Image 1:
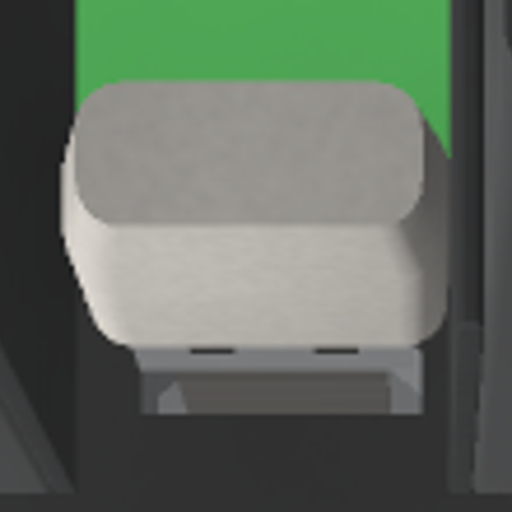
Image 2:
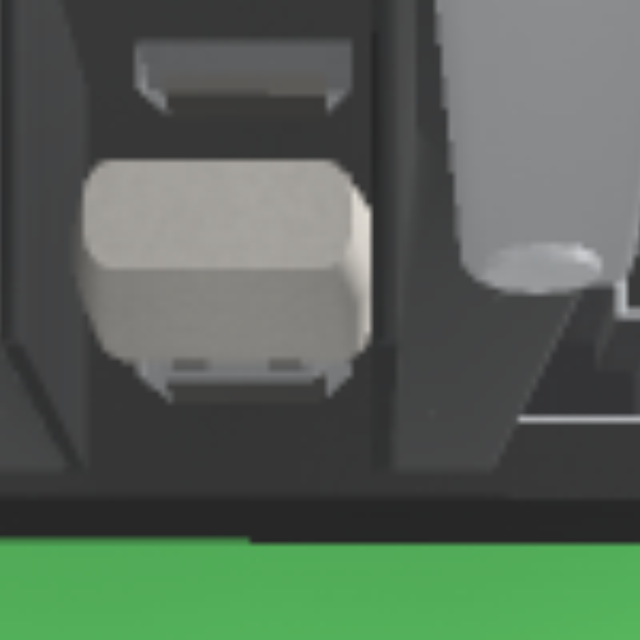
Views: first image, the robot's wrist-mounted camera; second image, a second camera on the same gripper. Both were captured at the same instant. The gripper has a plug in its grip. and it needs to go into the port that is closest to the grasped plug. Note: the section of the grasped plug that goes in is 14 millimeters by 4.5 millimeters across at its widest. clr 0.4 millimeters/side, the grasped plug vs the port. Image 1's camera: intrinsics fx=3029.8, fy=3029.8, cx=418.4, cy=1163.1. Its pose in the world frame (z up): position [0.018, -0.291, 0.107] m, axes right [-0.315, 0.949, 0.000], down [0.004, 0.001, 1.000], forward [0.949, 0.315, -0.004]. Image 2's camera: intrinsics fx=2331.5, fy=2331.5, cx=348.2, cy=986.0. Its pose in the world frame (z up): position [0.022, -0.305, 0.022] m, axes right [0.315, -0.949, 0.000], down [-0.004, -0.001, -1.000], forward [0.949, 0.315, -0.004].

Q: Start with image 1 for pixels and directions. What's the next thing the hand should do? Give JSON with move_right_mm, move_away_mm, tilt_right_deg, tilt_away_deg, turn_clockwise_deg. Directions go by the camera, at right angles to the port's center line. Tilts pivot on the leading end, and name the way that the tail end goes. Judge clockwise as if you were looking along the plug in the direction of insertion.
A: {"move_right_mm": -0.2, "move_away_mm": -0.3, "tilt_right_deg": 0, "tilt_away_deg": 0, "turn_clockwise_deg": 0}
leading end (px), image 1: (278, 327)
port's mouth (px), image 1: (281, 364)
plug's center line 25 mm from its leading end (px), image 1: (250, 166)
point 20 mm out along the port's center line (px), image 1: (259, 249)
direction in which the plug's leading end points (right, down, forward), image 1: [0.00, 0.00, 1.00]
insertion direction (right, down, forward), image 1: [0.01, 0.00, 1.00]
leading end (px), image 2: (240, 347)
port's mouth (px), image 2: (245, 365)
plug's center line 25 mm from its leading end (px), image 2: (219, 223)
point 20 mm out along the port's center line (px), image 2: (232, 277)
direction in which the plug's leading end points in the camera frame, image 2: [0.00, 0.00, 1.00]
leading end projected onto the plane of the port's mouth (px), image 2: (243, 369)
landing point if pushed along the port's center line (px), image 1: (283, 358)
